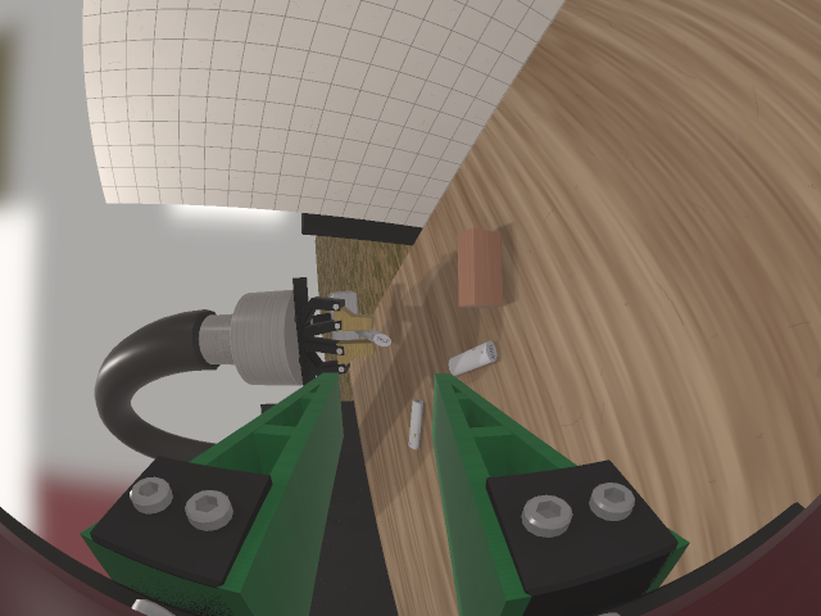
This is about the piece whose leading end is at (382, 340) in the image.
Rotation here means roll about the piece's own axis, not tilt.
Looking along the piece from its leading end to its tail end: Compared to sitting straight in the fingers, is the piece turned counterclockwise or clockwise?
clockwise

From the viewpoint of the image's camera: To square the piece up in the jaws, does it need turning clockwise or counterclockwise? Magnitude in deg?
counterclockwise, 24°

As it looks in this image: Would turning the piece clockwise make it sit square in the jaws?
no

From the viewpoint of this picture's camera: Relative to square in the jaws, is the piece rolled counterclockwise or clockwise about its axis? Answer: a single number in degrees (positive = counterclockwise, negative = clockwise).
-24
